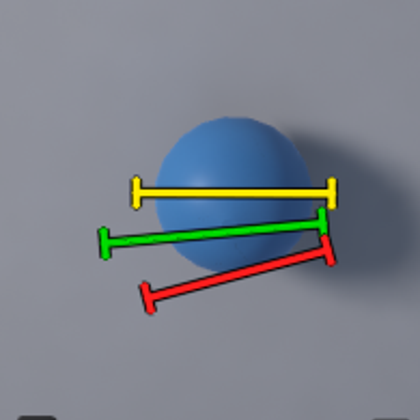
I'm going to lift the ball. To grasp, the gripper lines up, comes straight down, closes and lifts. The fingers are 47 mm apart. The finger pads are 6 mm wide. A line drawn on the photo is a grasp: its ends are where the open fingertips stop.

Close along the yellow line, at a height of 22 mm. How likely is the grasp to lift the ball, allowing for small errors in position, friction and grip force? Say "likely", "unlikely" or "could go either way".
likely
